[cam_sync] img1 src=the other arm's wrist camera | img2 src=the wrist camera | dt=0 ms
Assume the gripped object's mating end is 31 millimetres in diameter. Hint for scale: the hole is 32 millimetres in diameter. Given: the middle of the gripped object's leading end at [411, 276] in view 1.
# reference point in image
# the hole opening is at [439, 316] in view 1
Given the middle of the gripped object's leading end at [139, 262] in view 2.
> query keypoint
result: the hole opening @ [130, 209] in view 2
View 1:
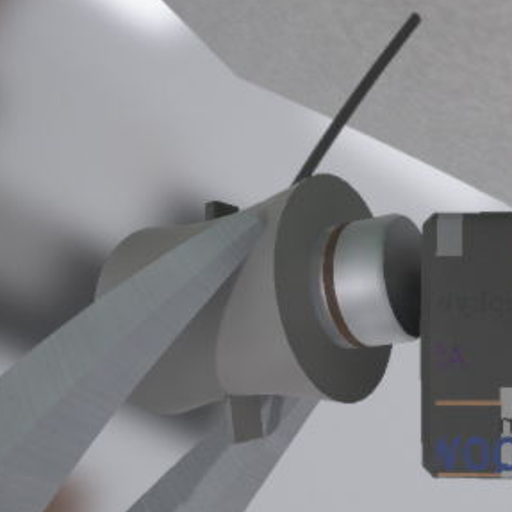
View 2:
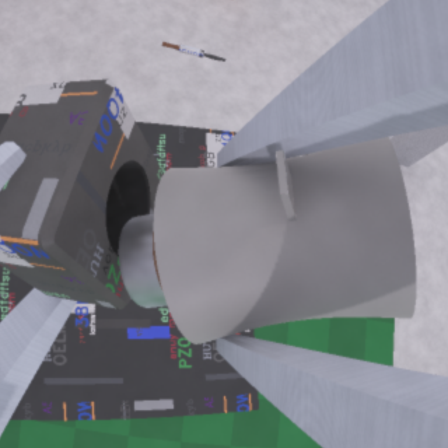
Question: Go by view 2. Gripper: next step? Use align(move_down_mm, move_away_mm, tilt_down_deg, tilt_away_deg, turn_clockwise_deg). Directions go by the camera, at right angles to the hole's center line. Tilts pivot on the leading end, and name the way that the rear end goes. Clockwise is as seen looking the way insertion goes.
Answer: align(-17.6, -1.9, 14, 0, 0)
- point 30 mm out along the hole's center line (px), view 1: [330, 317]
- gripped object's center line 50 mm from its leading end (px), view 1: [249, 303]
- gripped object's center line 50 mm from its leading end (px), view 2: [285, 241]
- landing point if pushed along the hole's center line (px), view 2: [127, 261]
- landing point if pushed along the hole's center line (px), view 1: [430, 275]

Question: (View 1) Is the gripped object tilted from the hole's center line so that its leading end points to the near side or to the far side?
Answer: near side

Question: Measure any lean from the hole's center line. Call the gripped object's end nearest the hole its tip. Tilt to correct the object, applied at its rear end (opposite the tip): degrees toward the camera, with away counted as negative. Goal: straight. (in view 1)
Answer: 13°
